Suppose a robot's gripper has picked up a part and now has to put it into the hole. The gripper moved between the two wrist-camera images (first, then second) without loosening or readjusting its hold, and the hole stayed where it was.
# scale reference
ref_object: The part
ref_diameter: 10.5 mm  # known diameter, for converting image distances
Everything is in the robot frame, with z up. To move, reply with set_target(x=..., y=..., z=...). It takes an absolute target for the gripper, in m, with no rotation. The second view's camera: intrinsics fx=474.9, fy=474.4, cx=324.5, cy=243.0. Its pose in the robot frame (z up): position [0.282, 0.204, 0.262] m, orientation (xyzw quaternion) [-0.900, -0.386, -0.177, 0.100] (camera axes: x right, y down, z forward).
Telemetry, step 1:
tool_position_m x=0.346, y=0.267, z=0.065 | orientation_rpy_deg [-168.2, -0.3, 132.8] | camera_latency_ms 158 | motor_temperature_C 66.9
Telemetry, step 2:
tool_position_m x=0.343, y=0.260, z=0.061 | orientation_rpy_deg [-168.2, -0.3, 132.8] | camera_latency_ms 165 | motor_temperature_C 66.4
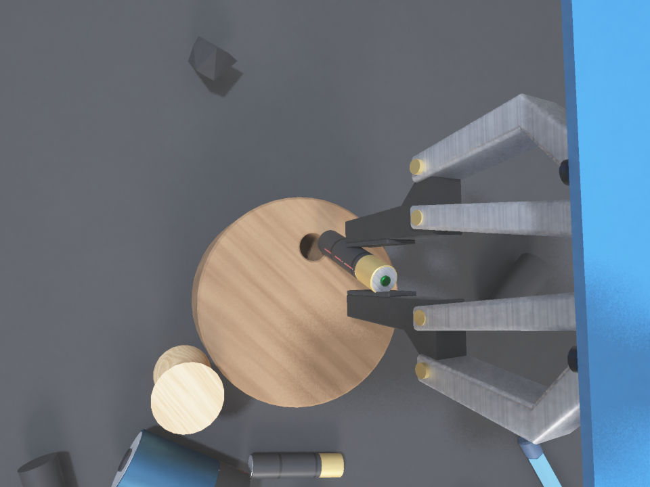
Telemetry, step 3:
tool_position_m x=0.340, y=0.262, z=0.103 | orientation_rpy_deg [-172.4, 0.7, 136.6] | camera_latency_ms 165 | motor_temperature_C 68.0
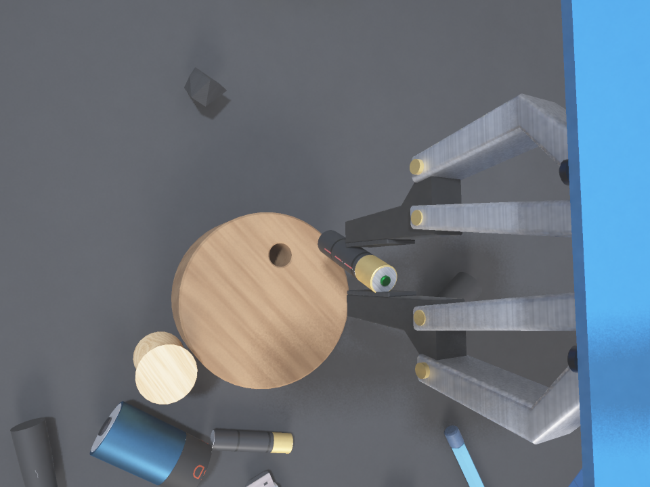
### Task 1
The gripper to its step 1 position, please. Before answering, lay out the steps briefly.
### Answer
Now at x=0.340, y=0.262, z=0.103
Move by x=0.006, y=0.005, z=-0.038
x: 0.340 + 0.006 = 0.346
y: 0.262 + 0.005 = 0.267
z: 0.103 - 0.038 = 0.065
Answer: set_target(x=0.346, y=0.267, z=0.065)
